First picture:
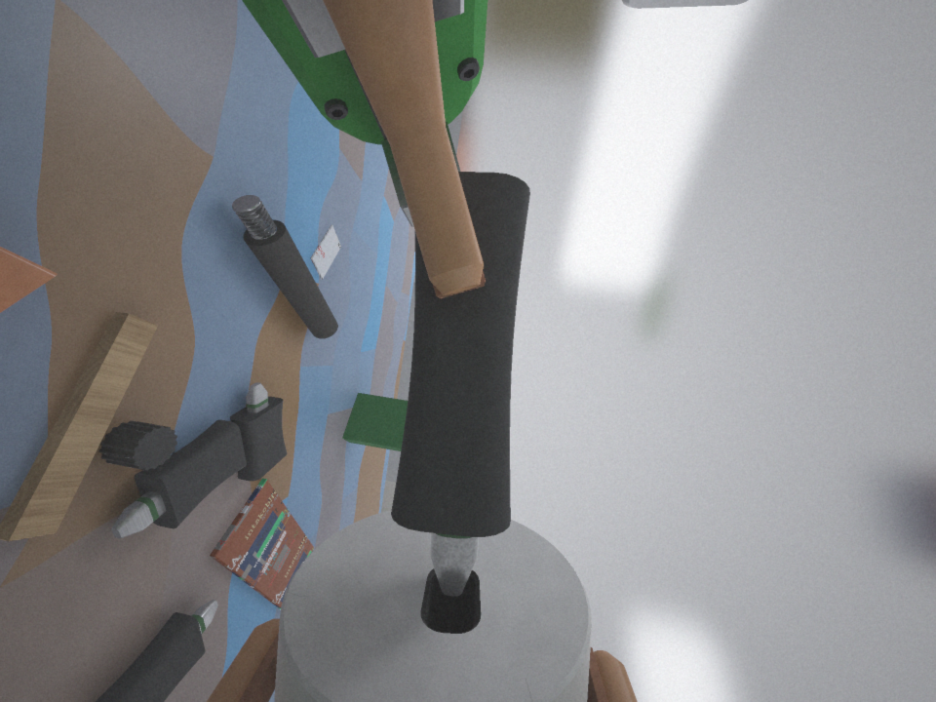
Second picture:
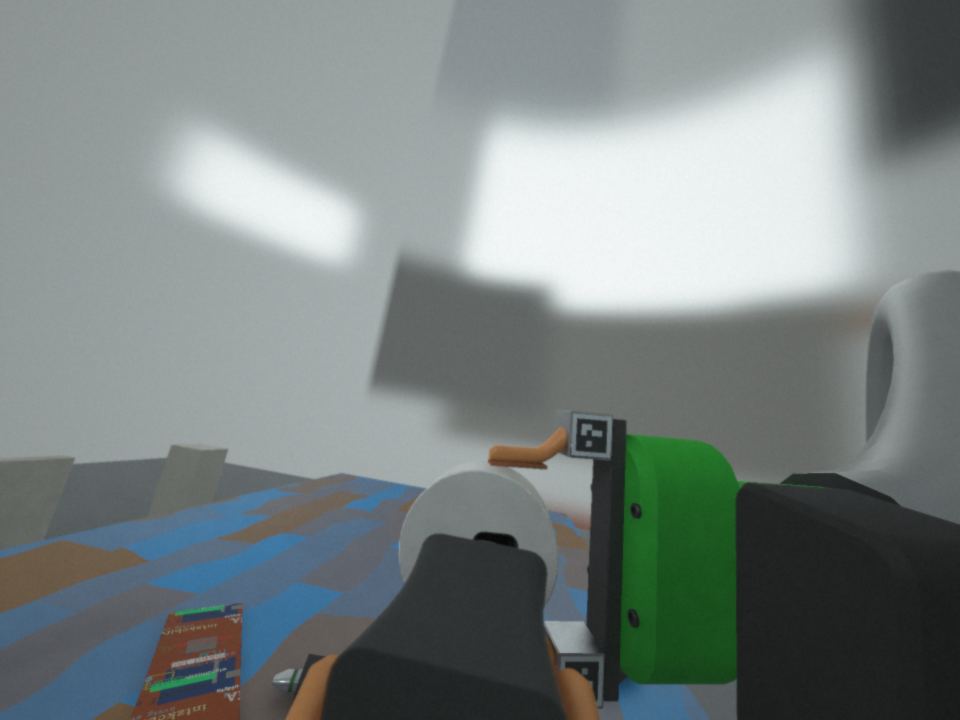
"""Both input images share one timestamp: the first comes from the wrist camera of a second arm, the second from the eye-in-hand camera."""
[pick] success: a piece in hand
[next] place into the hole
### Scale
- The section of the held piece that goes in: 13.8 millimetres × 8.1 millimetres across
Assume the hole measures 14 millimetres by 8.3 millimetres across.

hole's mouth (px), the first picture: (452, 594)
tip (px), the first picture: (453, 583)
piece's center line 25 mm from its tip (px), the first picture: (462, 442)
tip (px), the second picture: (487, 547)
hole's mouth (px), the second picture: (494, 548)
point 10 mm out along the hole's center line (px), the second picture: (493, 561)
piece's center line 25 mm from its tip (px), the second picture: (477, 587)
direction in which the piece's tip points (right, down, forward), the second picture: [0.13, 0.14, 0.98]
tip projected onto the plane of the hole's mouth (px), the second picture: (487, 547)
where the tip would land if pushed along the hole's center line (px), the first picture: (453, 584)
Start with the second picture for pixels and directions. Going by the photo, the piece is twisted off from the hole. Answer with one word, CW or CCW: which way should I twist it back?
CCW
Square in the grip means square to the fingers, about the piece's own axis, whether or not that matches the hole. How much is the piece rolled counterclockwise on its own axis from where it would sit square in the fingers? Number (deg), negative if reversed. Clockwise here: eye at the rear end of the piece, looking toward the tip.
-5
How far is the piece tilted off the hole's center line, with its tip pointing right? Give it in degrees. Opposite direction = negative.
1
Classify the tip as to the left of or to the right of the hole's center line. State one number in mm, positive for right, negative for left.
-2.4
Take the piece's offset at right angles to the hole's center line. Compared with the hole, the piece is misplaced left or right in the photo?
Left
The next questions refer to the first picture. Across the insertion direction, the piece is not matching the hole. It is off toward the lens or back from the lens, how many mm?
Back from the lens, 2.4 mm.
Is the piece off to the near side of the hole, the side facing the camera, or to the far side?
far
